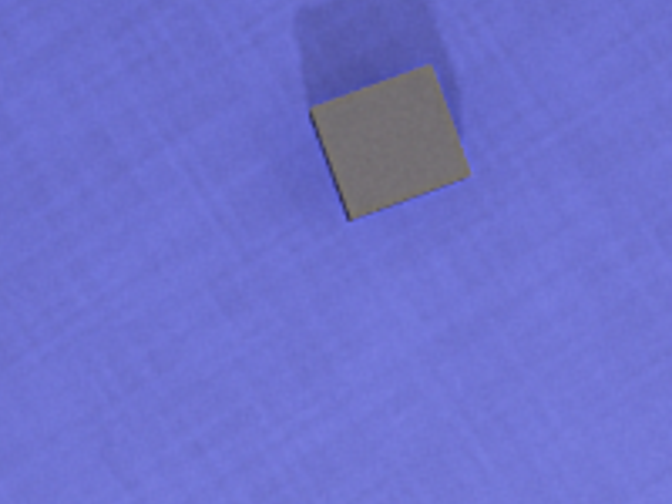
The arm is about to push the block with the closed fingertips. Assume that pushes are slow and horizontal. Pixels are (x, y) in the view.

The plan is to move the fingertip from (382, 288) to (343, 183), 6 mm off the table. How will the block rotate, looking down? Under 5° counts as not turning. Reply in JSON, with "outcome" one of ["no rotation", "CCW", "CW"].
{"outcome": "CW"}
